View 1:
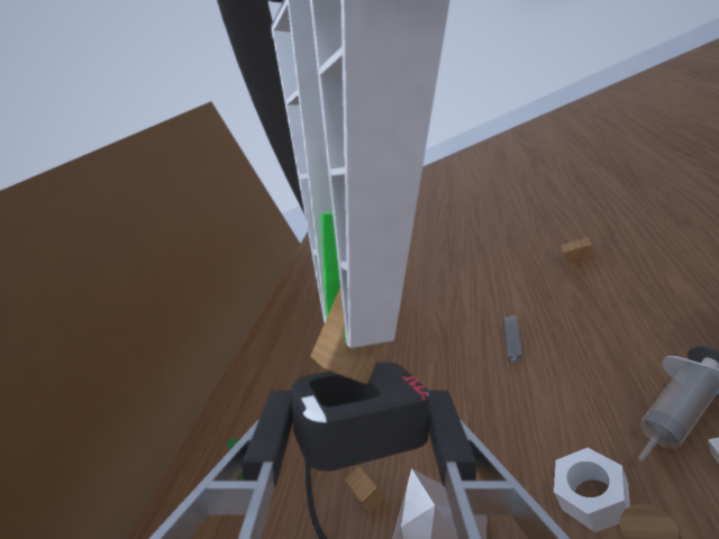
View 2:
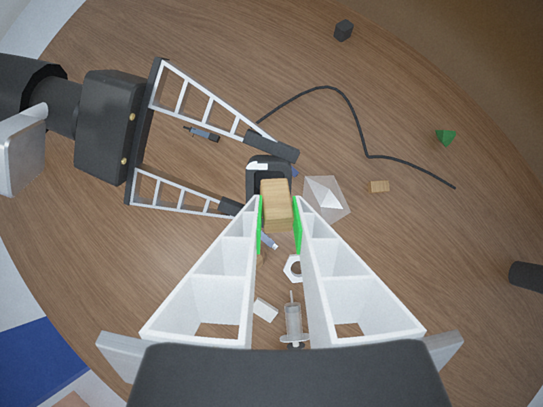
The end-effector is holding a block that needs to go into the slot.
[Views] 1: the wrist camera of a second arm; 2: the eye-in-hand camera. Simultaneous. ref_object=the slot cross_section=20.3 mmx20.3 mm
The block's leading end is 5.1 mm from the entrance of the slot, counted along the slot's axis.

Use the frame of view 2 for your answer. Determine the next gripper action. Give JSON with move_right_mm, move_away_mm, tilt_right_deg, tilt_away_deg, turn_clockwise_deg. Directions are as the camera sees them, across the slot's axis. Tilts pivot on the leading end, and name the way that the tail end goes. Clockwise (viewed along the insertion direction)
{"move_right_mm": -3.0, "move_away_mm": 1.1, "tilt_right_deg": -9, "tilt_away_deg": -29, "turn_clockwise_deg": 0}
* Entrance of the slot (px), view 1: [343, 387]
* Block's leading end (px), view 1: [337, 370]
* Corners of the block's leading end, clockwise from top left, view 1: [308, 356], [349, 371], [368, 385], [324, 369]
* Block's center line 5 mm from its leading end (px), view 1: [343, 356]
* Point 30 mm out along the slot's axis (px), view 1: [342, 301]
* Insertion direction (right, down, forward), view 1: [0.01, 0.98, 0.21]
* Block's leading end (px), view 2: [273, 186]
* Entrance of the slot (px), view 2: [268, 185]
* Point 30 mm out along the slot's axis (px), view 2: [267, 205]
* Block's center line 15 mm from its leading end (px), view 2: [276, 205]
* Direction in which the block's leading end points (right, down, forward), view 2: [-0.11, -0.82, 0.56]
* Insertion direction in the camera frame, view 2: [0.02, -0.45, 0.90]
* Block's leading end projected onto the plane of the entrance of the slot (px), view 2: [273, 183]
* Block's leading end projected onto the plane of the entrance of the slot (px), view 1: [338, 384]
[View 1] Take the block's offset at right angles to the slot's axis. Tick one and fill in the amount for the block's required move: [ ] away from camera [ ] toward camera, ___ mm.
Toward camera, 3 mm
